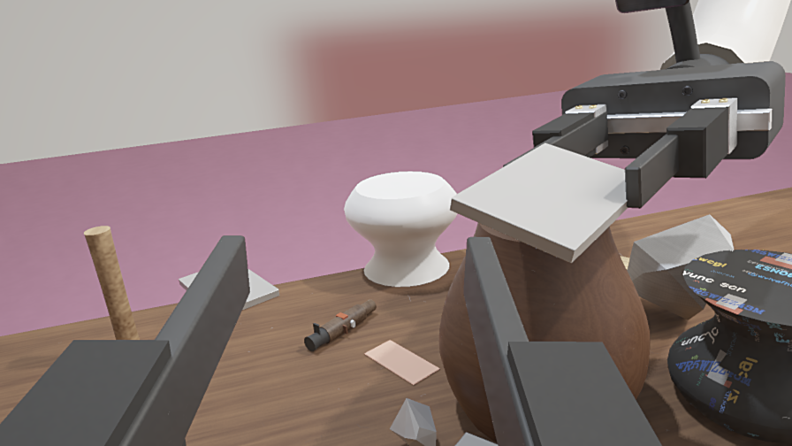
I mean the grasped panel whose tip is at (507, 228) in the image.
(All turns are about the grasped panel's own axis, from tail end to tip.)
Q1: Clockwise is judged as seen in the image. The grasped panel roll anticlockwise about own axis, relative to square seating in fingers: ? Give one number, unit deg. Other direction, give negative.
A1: -19
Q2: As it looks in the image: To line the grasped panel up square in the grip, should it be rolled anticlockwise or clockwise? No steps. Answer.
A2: Anticlockwise
